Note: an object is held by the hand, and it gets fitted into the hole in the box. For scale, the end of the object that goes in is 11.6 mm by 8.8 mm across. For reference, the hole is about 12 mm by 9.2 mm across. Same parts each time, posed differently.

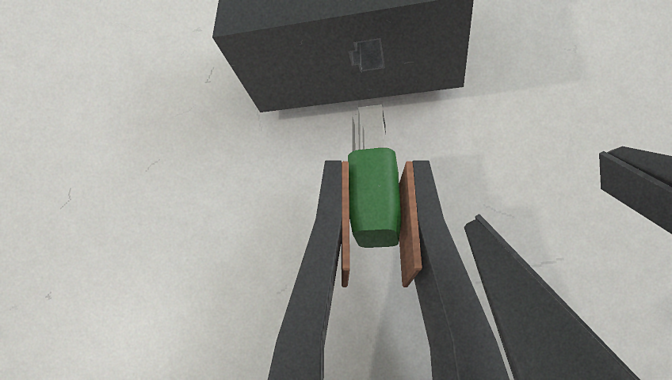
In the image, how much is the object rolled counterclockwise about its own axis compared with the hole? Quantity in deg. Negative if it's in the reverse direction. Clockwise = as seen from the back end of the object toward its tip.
0.0
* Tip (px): (372, 117)
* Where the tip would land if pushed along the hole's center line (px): (369, 55)
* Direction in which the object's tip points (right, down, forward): [0.01, -0.91, 0.42]

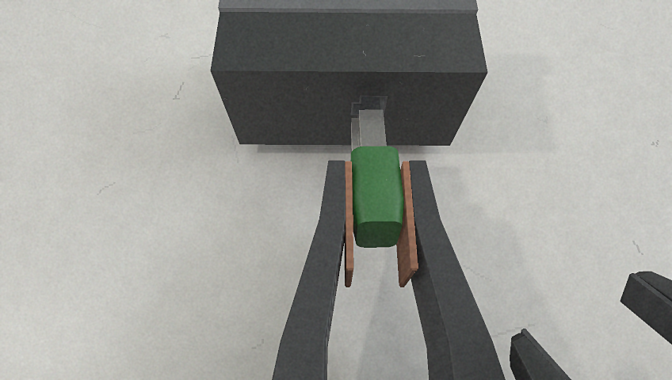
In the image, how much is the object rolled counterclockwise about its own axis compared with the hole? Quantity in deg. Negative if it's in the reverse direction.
0.6
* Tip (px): (369, 123)
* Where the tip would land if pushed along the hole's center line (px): (369, 104)
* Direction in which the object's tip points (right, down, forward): [-0.01, -0.84, 0.54]

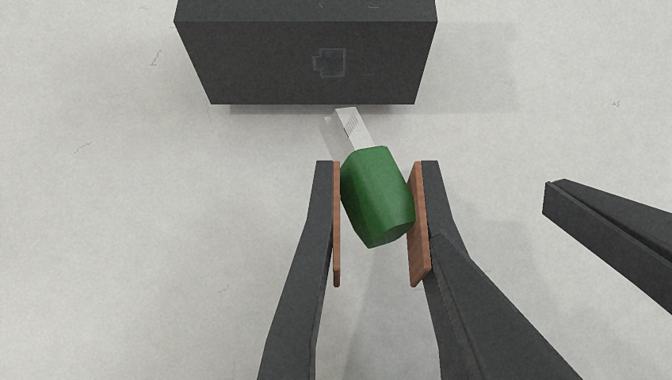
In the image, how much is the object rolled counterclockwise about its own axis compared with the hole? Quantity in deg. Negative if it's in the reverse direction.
-21.4
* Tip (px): (337, 120)
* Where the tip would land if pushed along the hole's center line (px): (337, 55)
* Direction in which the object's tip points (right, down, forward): [-0.38, -0.85, 0.36]

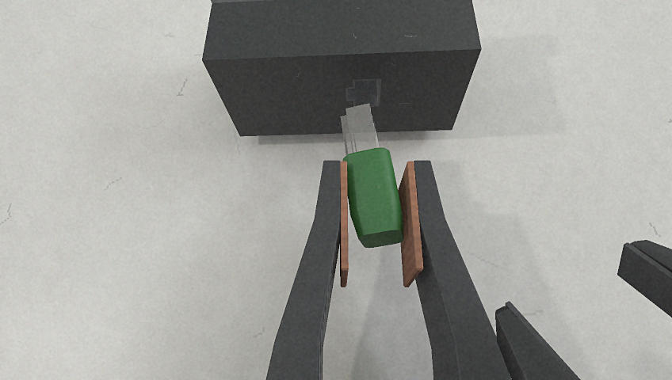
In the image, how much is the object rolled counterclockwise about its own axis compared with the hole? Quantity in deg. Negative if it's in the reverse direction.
9.8
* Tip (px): (360, 116)
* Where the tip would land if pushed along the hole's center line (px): (359, 88)
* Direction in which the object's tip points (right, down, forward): [-0.12, -0.92, 0.38]

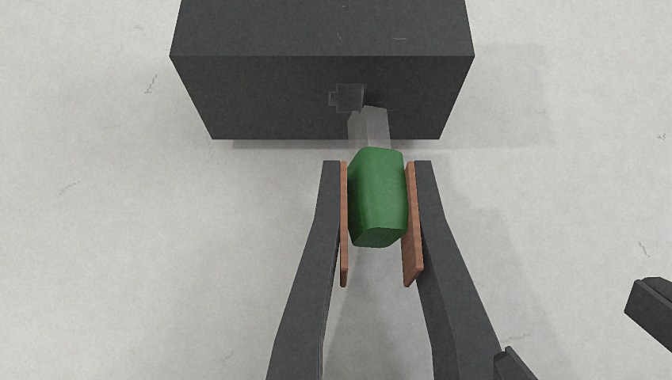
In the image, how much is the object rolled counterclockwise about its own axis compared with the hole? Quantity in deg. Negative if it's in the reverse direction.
-17.5
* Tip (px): (367, 118)
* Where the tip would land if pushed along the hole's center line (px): (367, 110)
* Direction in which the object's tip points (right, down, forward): [-0.04, -0.89, 0.44]

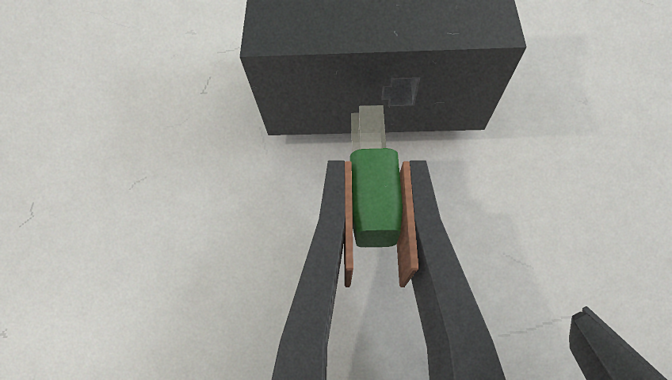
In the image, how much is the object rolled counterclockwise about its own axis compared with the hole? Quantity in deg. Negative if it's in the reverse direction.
-0.8
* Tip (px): (370, 117)
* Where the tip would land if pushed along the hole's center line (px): (369, 92)
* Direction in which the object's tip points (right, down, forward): [-0.02, -0.91, 0.41]

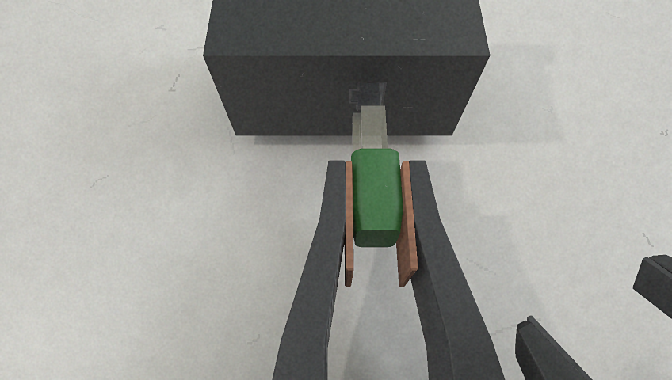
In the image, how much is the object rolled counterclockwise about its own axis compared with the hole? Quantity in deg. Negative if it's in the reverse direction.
0.0
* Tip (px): (371, 117)
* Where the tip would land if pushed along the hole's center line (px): (370, 96)
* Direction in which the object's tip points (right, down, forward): [0.00, -0.91, 0.42]

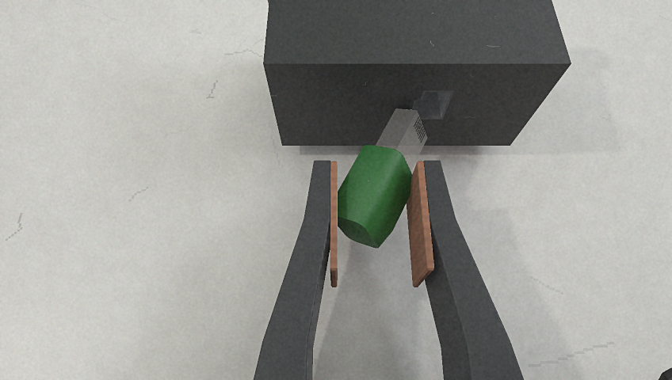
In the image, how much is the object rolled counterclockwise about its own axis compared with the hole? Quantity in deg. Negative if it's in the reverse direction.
27.0
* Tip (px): (412, 122)
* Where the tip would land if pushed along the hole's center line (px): (411, 114)
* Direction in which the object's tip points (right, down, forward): [0.46, -0.81, 0.35]
